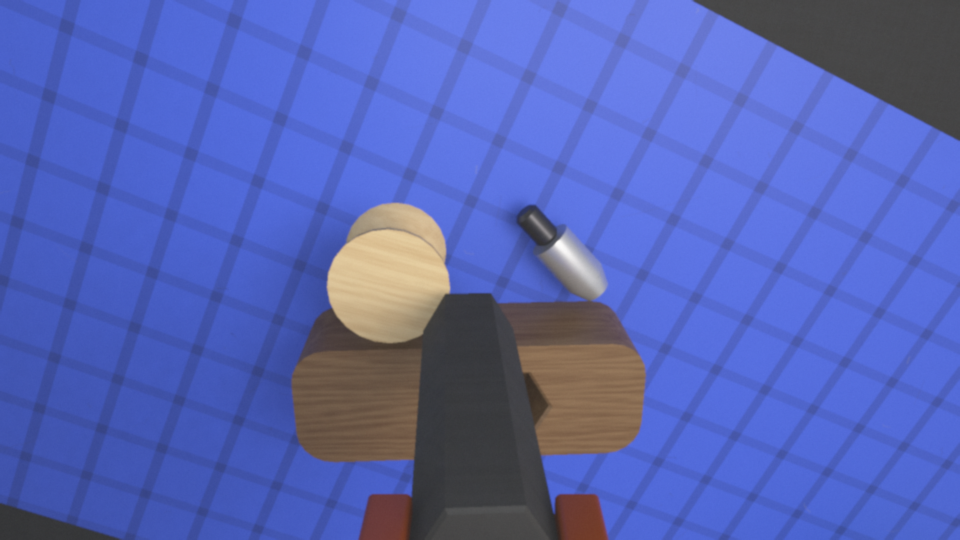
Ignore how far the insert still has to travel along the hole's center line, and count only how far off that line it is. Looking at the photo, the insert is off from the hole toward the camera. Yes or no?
Yes
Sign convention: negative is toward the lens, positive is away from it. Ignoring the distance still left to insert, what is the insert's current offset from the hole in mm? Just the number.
-32.1
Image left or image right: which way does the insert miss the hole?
Image left
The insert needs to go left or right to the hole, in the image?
Right
